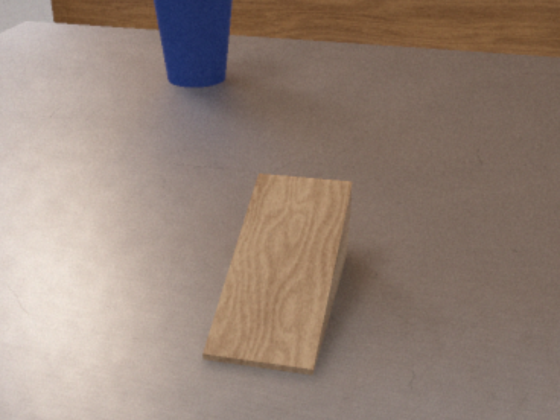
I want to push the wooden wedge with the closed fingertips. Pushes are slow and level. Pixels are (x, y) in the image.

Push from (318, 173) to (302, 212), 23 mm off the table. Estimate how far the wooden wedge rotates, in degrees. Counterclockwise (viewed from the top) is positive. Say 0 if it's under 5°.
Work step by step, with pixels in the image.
In the image, it goes mostly down.
The center of mass is at (289, 259). Projected to the push's height, it's at (289, 241).
The push's line passes through the center of mass.
Pushing down, through the center of mass, slides it with almost no turn.
Answer: 0
